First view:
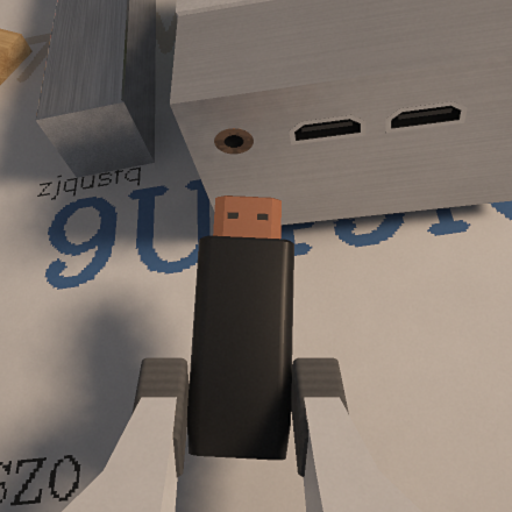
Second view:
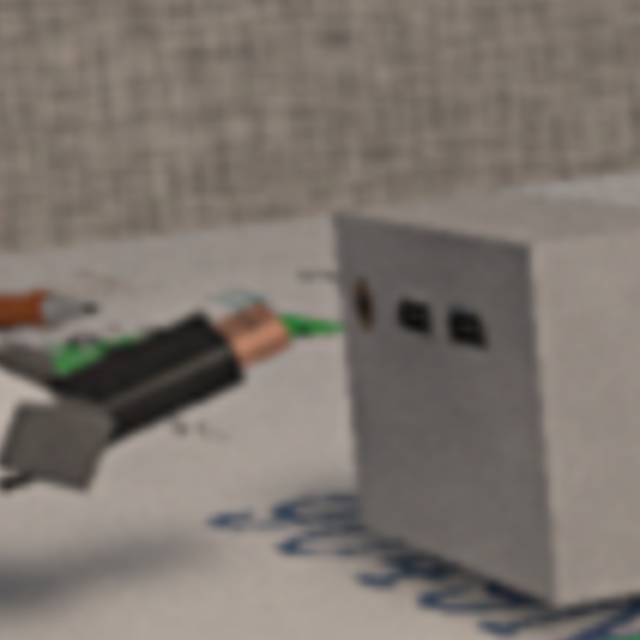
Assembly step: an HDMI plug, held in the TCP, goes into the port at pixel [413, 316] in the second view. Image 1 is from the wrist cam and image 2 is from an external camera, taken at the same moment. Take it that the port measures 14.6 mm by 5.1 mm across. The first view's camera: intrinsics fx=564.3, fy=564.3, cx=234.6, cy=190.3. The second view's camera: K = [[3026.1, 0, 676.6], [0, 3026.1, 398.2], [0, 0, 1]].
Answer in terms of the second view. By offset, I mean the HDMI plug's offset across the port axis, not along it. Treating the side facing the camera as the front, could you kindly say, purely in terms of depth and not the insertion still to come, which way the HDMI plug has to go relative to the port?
Toward the front
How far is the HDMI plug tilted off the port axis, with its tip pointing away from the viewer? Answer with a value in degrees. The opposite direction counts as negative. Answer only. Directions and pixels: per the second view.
-9.4
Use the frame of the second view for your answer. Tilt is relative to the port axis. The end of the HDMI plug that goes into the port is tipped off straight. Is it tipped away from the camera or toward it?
toward
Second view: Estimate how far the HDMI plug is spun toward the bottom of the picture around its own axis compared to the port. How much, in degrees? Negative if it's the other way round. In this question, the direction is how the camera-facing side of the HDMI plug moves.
11.3
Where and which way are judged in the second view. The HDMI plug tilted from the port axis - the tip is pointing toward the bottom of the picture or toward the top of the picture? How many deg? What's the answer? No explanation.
Up, 17.5°
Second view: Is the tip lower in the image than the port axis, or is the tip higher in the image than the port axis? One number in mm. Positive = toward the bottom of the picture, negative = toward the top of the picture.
-2.1
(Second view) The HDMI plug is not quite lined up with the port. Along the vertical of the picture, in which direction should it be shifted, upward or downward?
Downward
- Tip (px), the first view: (248, 199)
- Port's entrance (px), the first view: (327, 129)
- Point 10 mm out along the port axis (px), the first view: (331, 164)
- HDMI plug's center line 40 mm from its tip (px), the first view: (239, 399)
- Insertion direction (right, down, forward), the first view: [0.00, -0.81, 0.58]
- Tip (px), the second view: (275, 321)
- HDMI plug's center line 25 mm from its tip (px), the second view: (131, 388)
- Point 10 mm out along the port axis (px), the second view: (353, 324)
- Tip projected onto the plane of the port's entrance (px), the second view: (371, 308)
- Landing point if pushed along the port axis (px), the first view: (247, 140)
